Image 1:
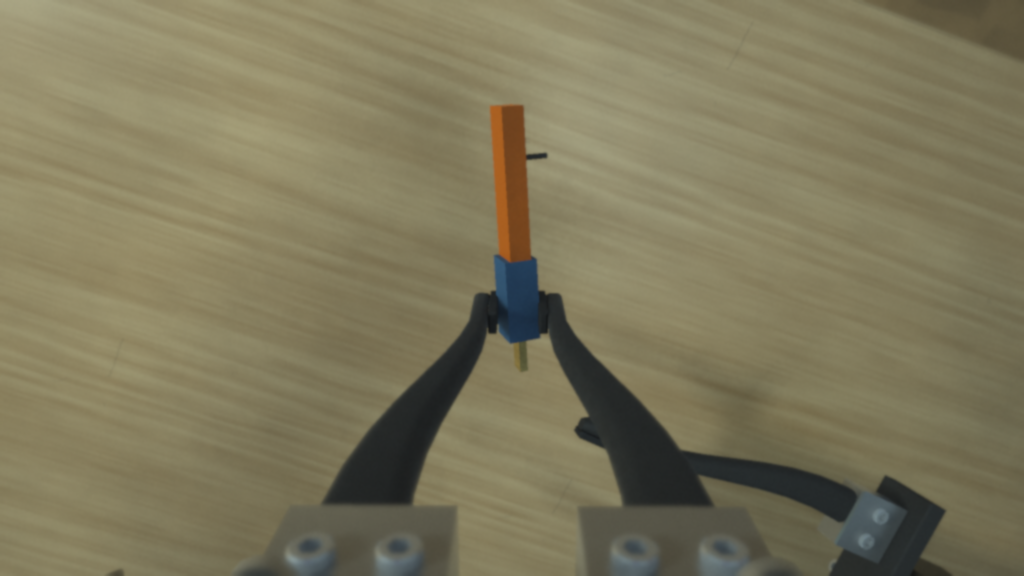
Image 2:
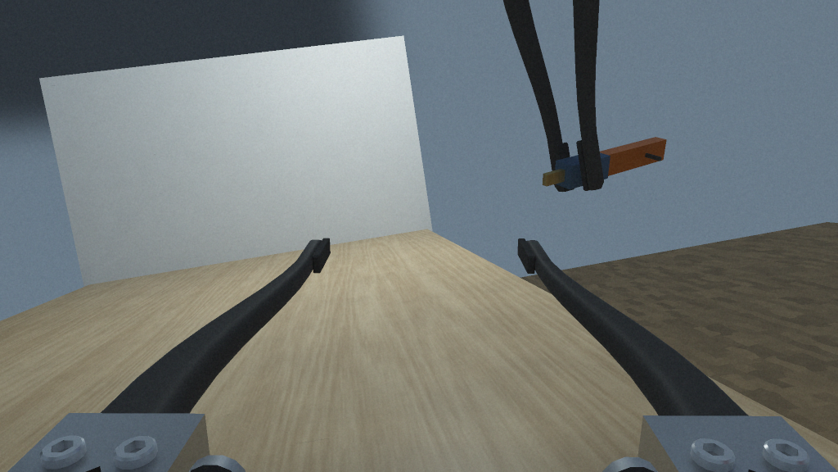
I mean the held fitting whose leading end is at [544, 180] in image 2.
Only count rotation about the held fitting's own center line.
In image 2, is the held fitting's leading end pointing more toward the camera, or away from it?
toward
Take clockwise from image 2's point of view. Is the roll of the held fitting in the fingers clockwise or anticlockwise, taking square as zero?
clockwise
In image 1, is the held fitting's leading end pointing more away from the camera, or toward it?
away
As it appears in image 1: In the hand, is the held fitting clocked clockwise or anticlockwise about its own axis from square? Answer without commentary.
anticlockwise
